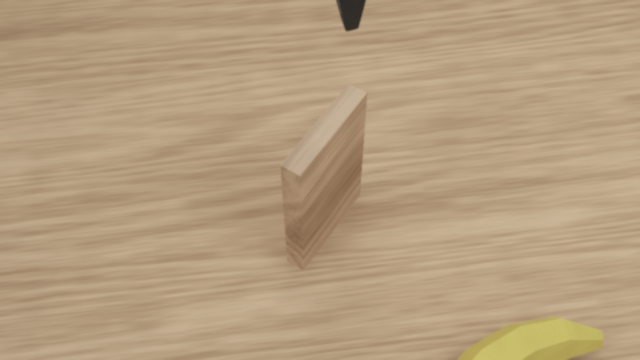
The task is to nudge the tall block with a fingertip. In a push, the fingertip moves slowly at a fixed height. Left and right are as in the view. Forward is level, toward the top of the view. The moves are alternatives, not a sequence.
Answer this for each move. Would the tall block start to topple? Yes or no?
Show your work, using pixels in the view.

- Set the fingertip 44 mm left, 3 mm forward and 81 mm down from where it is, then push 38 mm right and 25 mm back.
Center of mass: (324, 181)
Path: (270, 123) to (335, 157)
The push is 83 mm up, and the edge of the base is 6 mm past the center of mass.
Tipping takes table friction over about 0.1, and most tables have more.
Answer: Yes

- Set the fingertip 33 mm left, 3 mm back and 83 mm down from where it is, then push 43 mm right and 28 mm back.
Center of mass: (324, 181)
Path: (289, 132) to (365, 172)
The push is 82 mm up, and the edge of the base is 6 mm past the center of mass.
Tipping takes table friction over about 0.1, and most tables have more.
Answer: Yes
